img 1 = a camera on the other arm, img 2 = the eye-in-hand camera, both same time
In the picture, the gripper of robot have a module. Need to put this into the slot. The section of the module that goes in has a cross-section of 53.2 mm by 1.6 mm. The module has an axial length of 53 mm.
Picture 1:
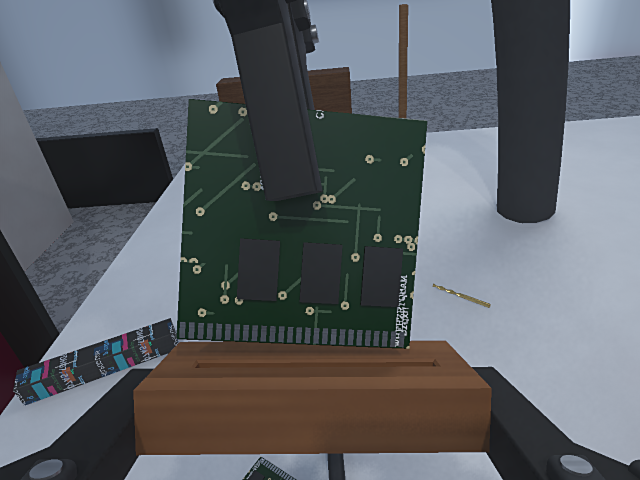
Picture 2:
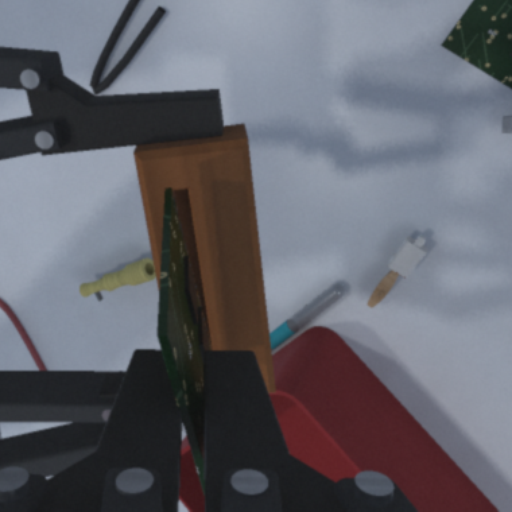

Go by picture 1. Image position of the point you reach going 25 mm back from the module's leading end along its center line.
(302,235)
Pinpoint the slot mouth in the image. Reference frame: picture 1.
(316,363)
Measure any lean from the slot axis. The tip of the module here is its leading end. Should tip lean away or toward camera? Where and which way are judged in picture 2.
away
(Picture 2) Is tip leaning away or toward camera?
toward
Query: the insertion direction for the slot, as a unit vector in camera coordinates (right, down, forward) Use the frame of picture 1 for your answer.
[0.00, 1.00, 0.09]
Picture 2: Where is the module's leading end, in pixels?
(192,282)
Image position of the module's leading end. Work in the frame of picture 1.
(295,343)
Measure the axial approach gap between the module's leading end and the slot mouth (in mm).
4.7
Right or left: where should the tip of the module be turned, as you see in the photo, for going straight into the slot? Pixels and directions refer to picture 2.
right
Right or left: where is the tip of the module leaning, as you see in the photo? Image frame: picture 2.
left
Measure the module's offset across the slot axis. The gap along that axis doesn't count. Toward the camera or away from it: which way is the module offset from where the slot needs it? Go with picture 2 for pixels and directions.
Toward
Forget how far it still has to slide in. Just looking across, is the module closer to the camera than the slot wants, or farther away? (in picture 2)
closer
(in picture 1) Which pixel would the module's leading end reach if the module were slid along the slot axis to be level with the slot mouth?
(295,363)
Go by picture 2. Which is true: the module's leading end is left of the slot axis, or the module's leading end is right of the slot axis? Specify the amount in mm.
0.9 mm left
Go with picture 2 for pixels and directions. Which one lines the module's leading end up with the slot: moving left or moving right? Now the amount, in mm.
0.9 mm right
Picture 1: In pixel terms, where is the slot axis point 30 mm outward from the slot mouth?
(316,233)
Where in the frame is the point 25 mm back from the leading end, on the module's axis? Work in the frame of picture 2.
(194,349)
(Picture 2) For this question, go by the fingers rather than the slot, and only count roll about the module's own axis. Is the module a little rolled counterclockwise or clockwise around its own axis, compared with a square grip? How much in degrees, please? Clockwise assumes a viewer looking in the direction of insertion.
13° counterclockwise
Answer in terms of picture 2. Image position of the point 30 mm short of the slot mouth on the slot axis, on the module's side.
(193,362)
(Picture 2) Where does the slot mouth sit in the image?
(195,289)
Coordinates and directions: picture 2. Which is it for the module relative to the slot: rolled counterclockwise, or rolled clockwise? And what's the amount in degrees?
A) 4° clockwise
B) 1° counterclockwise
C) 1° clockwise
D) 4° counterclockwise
D
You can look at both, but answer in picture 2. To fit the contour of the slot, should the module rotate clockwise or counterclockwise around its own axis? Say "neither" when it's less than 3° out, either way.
Clockwise
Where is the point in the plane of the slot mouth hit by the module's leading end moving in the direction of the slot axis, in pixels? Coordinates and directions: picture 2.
(192,273)
